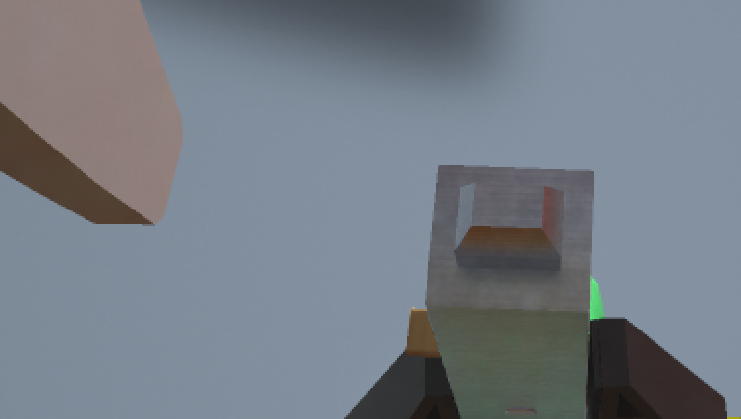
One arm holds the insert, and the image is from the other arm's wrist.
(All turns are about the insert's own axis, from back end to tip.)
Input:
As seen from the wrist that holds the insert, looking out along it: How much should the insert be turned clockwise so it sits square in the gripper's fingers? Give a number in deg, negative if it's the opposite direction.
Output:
+6
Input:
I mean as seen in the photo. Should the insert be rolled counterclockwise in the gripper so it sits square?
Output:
Yes
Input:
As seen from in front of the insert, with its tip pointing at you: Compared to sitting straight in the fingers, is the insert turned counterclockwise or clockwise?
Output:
Clockwise
